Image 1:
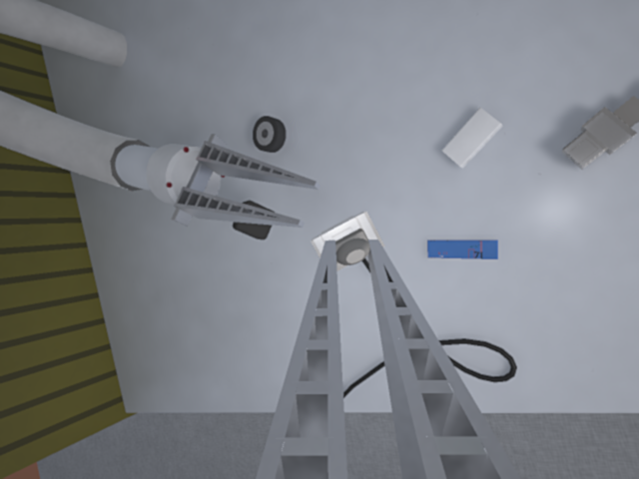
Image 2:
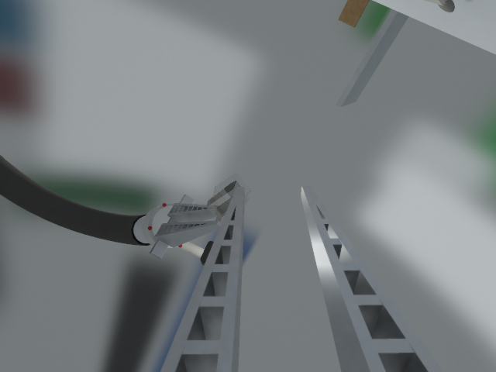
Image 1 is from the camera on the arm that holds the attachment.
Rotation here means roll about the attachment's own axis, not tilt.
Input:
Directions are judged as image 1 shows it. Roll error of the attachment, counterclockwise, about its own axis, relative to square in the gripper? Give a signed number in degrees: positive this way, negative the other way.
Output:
27
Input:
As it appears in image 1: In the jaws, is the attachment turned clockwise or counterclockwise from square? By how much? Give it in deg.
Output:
27 deg counterclockwise
